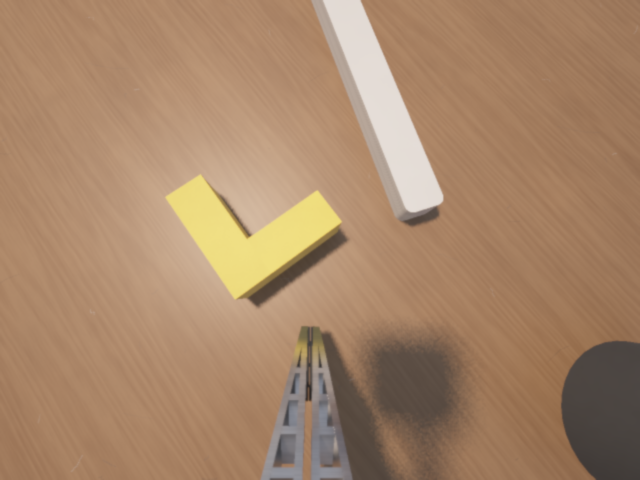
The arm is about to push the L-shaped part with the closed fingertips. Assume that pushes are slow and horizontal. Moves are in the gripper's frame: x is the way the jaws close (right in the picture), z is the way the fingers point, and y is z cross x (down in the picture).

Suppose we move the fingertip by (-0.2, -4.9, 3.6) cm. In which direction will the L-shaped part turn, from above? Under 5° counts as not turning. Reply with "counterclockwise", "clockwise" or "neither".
counterclockwise

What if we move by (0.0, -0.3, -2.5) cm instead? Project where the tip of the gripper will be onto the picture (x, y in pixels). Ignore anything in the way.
(309, 372)
